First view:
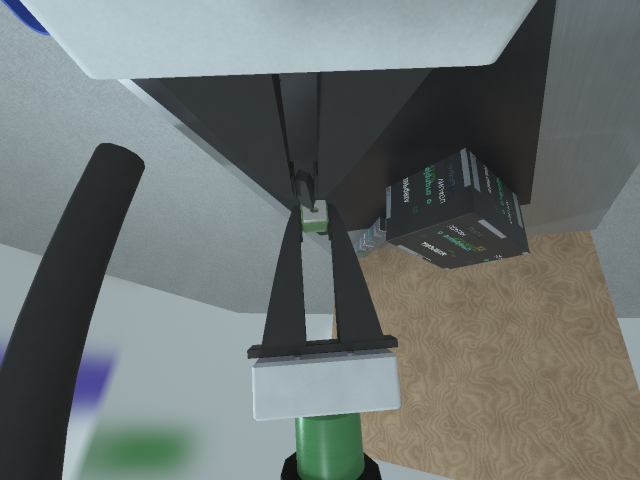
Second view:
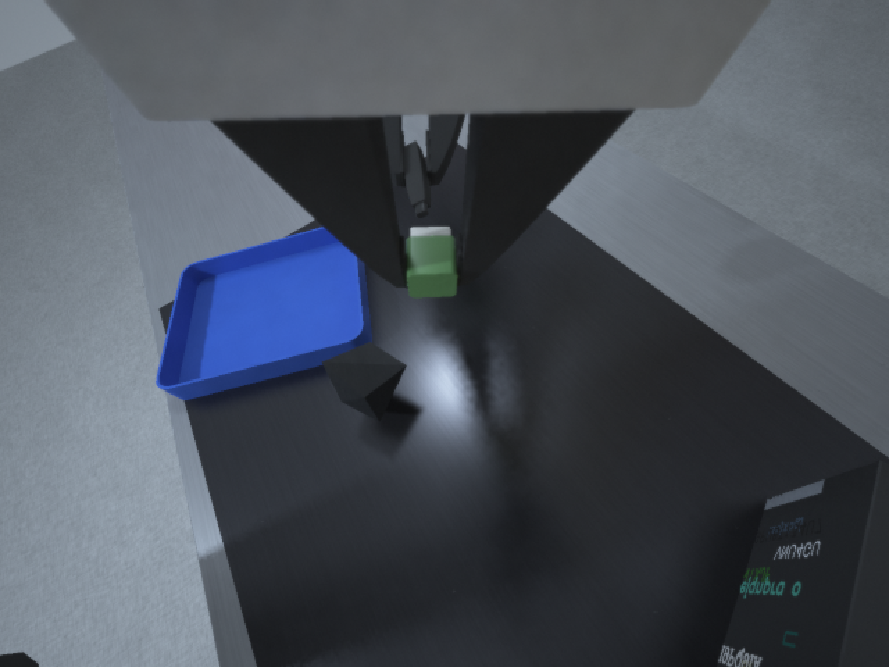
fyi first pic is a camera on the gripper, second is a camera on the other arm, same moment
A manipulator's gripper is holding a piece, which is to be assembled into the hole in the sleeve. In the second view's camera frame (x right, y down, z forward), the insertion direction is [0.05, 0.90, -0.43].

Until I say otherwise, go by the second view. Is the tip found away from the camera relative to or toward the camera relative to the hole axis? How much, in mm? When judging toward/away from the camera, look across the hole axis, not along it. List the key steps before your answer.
The second view: tip at [422, 214], hole at [430, 238]
The first view: tip at [310, 206], hole at [314, 209]
Let g be the gap along the axis, d the offset away from the second view's camera, and s the offset to the right in the second view
s ≈ -3.1 mm
In the second view it looks 10.0 mm out along the axis: 0.78 g - 0.62 d - 0.01 s = 10.0
In the first view it looks 2.1 mm out along the axis: 0.39 g + 0.92 d + 0.08 s = 2.1
Solving: g = 11.1 mm, d = -2.1 mm
=> toward, 2.1 mm
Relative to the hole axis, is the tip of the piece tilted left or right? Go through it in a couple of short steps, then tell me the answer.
Tip at [422, 214]
30 mm back along its center line: [415, 165]
If it were straight, that would be at [421, 164]
The difference has a component of 5.8 px left
At about 2.15 px/mm, that's 5.8 / 2.15 = 2.7 mm
Its back end leans asin(2.7 / 30) = 5° that way, so its tip points right
=> right
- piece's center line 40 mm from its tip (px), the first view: [302, 176]
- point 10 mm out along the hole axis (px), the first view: [314, 204]
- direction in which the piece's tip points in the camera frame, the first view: [0.07, 0.29, 0.96]
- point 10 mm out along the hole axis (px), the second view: [429, 219]
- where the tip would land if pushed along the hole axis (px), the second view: [423, 235]
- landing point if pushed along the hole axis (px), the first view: [310, 212]
